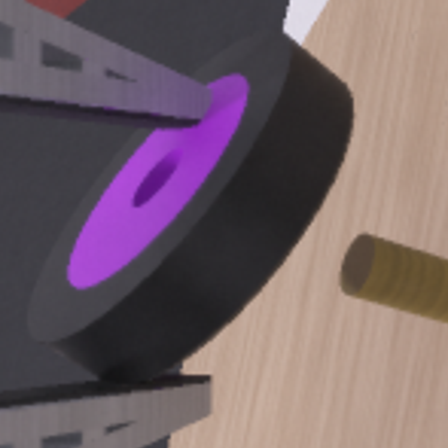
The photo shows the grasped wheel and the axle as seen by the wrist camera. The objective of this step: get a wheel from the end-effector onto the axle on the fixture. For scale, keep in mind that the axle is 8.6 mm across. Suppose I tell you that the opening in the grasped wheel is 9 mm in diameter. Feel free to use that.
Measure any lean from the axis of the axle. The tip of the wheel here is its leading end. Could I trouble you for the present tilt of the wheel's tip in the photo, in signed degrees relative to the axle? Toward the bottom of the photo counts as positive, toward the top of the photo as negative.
+19°

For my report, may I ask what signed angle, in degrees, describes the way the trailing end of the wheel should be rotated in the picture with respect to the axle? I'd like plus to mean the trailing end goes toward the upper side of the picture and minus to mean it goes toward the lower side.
-19°

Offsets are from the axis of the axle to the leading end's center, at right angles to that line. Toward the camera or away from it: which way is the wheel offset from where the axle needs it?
Away

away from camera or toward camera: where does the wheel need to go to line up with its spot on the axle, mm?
toward camera, 2.1 mm
